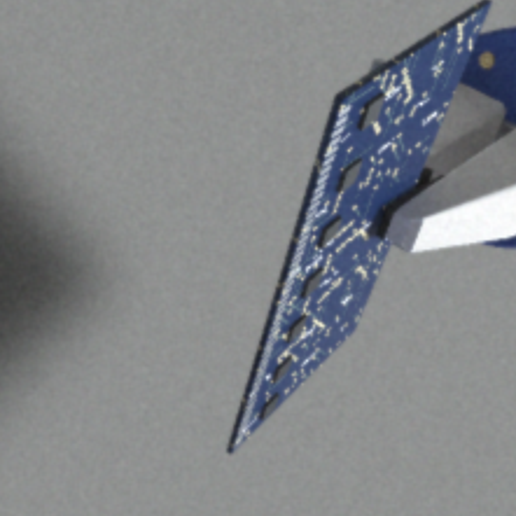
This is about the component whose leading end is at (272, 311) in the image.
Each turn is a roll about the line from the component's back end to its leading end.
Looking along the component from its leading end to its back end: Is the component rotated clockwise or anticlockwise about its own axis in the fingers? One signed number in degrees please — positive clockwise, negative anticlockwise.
+4.8
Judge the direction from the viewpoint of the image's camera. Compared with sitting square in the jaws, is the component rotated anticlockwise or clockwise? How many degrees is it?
clockwise, 4.8 degrees
